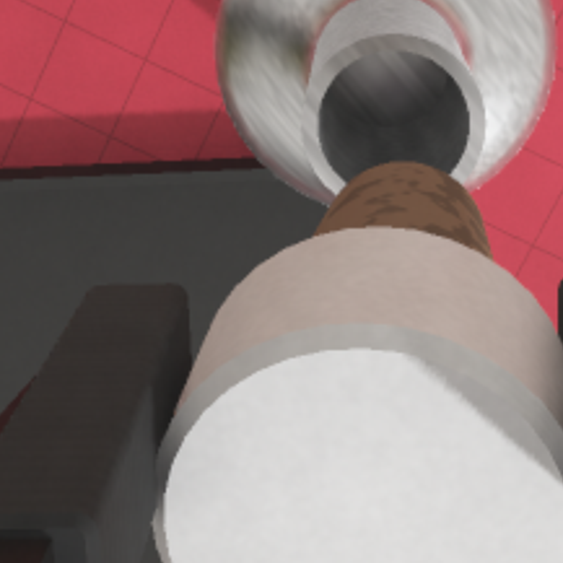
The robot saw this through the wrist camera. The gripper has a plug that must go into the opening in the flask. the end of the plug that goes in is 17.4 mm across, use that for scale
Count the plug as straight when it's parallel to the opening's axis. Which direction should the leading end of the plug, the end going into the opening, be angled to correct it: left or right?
left

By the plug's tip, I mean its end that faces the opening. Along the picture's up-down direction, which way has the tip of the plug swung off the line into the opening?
Upward
